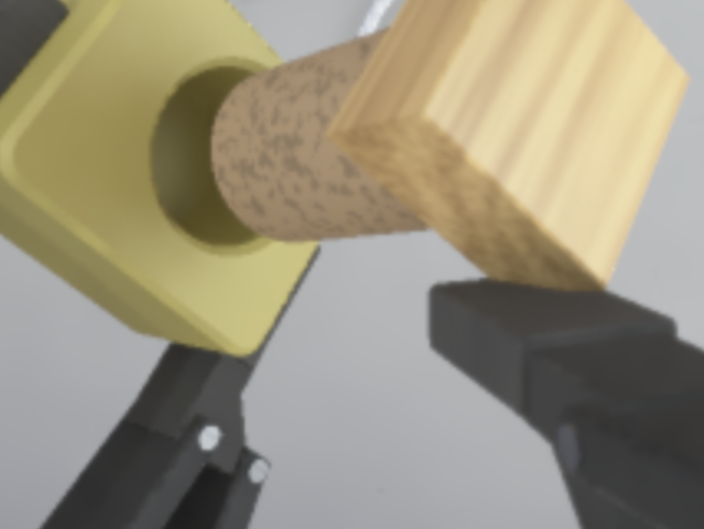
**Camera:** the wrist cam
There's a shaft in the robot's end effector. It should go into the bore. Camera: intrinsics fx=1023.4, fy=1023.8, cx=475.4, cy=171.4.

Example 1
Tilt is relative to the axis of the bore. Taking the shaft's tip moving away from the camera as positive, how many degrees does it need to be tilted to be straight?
-9°

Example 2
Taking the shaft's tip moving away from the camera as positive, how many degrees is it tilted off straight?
9°

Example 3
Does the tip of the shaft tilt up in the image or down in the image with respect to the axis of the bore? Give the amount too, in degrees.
down, 7°

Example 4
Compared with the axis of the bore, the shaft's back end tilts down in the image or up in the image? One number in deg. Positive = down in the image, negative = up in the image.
-7

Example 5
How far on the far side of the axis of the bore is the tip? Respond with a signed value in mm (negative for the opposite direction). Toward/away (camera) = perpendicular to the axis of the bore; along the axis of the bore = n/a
3.2

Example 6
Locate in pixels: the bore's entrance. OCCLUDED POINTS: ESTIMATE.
(237, 156)

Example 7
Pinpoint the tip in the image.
(286, 156)

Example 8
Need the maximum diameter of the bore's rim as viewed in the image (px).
182 px

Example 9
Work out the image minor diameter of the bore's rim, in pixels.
149 px

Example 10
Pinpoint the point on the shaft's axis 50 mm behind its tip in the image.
(466, 116)

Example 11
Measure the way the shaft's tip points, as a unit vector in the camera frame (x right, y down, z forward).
[-0.66, 0.10, 0.75]

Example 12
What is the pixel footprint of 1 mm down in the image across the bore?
5.4

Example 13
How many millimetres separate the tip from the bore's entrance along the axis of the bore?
10.3 mm

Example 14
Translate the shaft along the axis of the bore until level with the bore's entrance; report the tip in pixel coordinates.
(250, 155)
